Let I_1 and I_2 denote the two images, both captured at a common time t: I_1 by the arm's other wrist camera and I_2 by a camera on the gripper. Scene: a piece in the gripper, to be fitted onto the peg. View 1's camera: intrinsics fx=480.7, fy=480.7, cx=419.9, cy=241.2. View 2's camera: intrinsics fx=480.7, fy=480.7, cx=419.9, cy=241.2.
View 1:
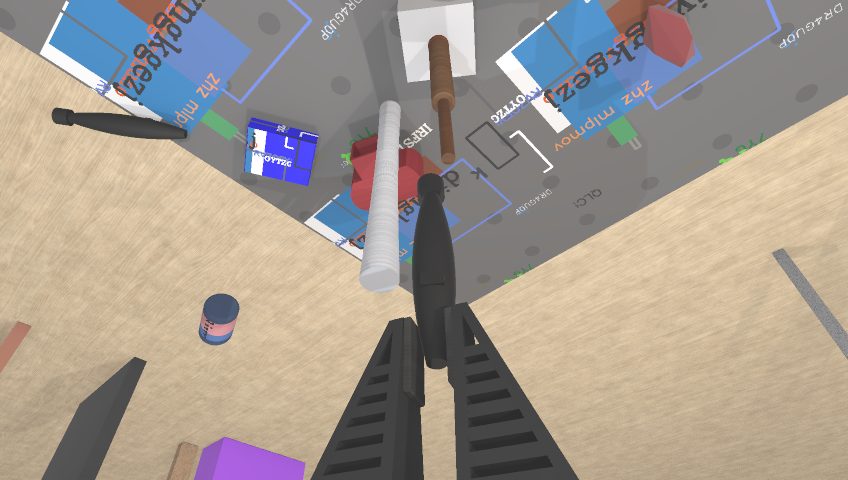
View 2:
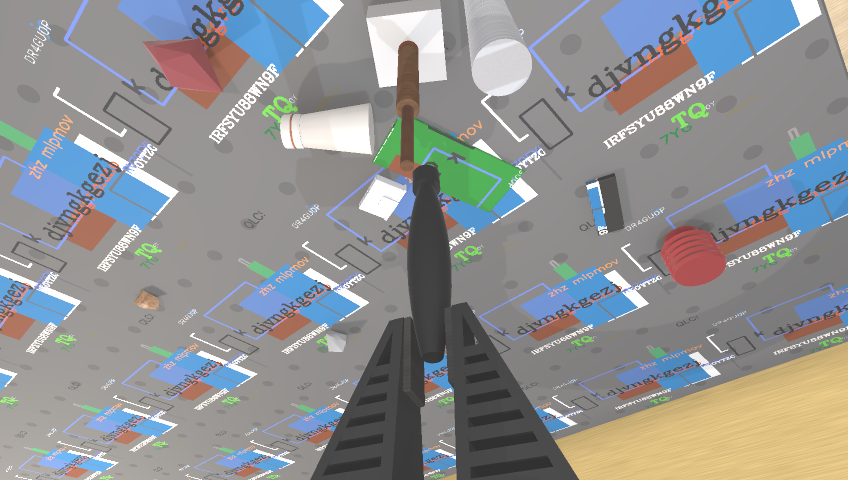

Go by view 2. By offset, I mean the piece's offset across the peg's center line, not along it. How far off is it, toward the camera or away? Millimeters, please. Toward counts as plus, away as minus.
+3.7 mm

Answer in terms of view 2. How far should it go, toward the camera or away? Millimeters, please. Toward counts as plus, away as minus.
-3.7 mm

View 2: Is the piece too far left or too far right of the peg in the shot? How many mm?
Right, 7.4 mm
